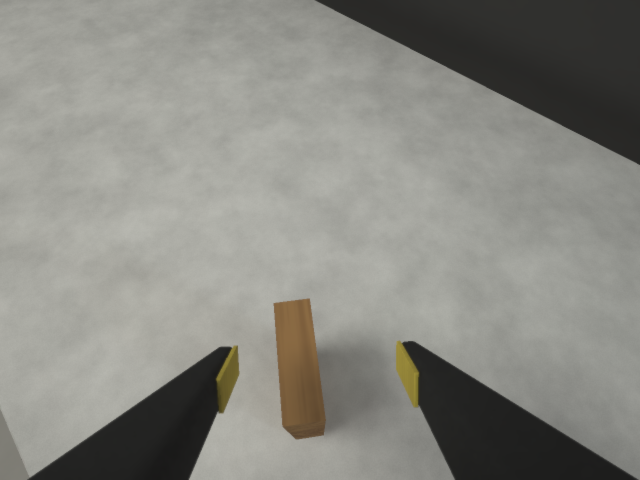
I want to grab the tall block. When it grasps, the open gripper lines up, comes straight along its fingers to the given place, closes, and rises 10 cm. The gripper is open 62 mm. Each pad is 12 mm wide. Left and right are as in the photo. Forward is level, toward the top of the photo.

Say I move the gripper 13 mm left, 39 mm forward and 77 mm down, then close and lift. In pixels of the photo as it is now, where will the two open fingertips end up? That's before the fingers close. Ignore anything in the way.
(249, 326) and (346, 324)

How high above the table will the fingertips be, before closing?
85 mm

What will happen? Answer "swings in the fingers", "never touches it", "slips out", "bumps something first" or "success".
success
